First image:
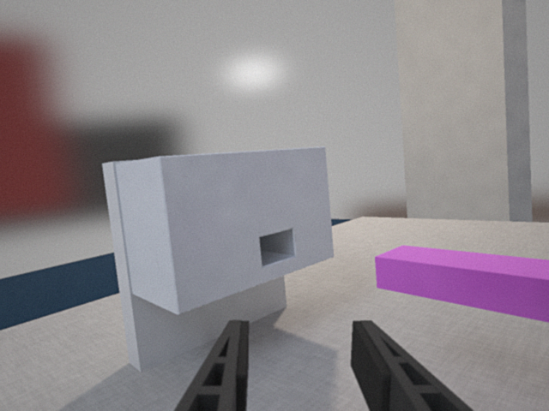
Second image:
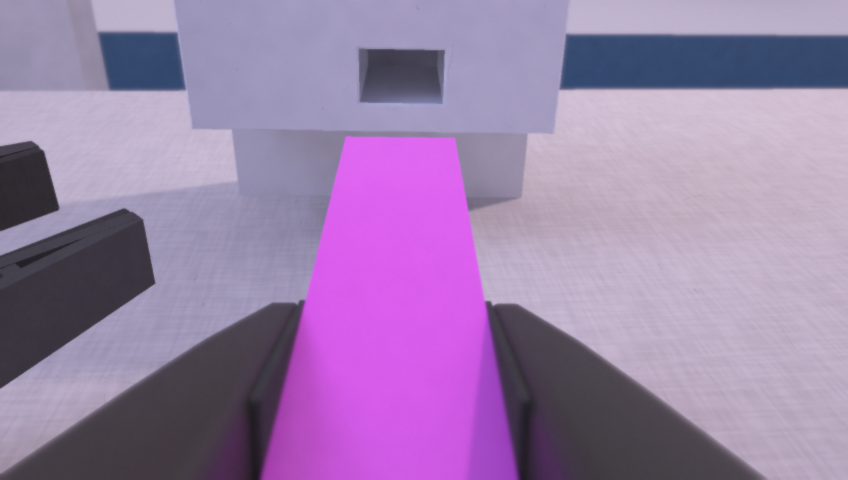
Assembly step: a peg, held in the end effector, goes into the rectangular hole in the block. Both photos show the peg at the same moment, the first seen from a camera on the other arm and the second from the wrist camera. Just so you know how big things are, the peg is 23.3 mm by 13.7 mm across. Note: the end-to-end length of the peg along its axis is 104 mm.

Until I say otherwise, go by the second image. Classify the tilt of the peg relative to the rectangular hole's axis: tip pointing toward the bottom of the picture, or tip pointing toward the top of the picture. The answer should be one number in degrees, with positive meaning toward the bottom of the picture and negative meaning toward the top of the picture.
0
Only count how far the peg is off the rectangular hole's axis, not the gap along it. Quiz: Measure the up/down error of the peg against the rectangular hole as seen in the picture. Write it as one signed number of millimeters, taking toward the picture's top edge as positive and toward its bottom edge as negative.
-1.4 mm
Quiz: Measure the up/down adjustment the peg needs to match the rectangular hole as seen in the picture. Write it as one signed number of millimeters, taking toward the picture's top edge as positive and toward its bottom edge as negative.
+1.4 mm
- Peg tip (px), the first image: (390,265)
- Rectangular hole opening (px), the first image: (278,247)
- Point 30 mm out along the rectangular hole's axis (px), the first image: (318,252)
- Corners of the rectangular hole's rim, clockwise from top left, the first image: (260,237), (293,228), (295,256), (262,266)
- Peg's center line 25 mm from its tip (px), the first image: (447,274)
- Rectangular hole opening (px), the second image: (401,77)
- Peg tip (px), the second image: (400,167)
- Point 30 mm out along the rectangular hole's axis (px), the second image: (400,105)
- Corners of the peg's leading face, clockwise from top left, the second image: (345,136), (454,138), (452,196), (347,195)
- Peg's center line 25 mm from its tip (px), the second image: (398,217)
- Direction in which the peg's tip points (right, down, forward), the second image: [-0.02, -0.47, 0.88]
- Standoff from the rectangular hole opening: 71.6 mm
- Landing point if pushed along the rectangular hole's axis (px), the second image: (402,81)
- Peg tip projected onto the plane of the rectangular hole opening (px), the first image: (279,249)
